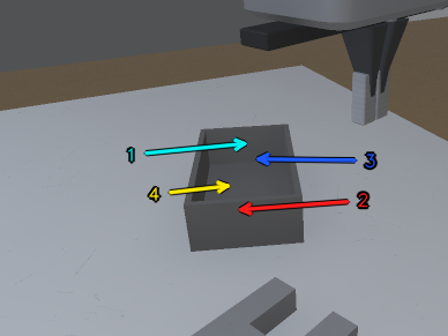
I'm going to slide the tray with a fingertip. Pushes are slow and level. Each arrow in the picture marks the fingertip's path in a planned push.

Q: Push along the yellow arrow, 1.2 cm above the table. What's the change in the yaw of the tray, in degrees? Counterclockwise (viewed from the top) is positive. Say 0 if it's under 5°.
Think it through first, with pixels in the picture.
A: The push goes from (170, 192) to (227, 185).
In the picture, it goes mostly right.
The center of mass is at (246, 184).
The push's line passes through the center of mass.
Pushing right, through the center of mass, slides it with almost no turn.
Answer: 0
